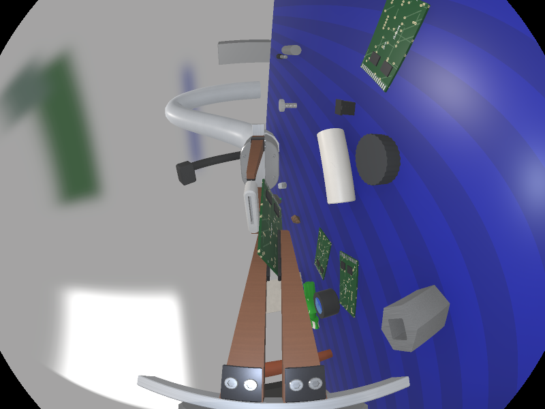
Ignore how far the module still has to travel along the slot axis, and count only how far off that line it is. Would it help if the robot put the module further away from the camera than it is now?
Yes
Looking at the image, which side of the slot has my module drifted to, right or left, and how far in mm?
Right, 17 mm
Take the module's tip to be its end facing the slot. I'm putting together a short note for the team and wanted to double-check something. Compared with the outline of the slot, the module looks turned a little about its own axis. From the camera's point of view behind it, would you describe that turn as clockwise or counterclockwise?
Counterclockwise
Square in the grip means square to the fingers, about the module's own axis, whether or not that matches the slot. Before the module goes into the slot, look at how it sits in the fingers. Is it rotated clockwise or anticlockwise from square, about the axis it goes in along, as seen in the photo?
It's rotated anticlockwise from square.
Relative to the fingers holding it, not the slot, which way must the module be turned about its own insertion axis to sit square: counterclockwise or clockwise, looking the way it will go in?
Clockwise
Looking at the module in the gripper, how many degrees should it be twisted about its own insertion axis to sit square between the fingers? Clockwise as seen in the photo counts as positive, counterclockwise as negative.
24°
